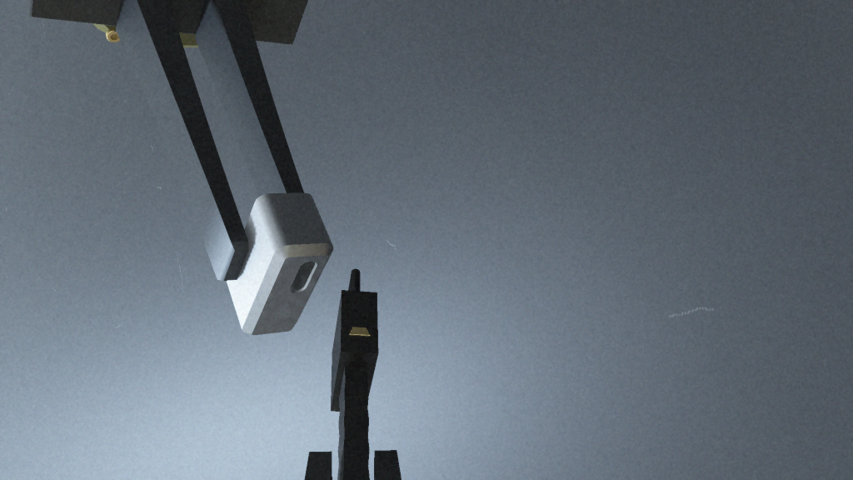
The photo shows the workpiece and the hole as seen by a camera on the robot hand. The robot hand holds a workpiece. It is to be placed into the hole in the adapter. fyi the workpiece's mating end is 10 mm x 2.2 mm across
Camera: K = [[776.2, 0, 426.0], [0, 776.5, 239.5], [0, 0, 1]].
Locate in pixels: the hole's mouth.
[303, 277]
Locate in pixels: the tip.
[353, 281]
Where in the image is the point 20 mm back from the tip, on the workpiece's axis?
[353, 348]
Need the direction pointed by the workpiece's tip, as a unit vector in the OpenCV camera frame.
[-0.06, -0.73, 0.69]
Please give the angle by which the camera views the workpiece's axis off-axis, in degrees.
50 degrees
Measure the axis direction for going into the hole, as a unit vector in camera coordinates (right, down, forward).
[-0.39, -0.76, 0.52]
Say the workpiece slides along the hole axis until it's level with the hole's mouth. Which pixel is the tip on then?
[349, 272]
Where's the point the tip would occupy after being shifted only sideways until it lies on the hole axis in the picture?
[306, 286]
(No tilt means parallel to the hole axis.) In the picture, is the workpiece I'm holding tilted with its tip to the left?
No
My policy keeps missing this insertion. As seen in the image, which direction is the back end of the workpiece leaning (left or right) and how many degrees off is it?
Left, 18 degrees
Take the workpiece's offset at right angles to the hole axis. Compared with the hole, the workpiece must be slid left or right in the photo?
Left
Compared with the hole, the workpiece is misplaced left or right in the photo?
Right
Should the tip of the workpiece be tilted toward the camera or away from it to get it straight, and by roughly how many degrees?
Toward the camera, 11°
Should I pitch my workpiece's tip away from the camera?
No.
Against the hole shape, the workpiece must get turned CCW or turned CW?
CW
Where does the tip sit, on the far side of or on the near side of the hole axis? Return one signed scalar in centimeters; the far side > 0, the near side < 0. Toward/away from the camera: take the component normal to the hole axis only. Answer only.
+0.6
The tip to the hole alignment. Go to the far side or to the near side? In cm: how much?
Near side, 0.6 cm
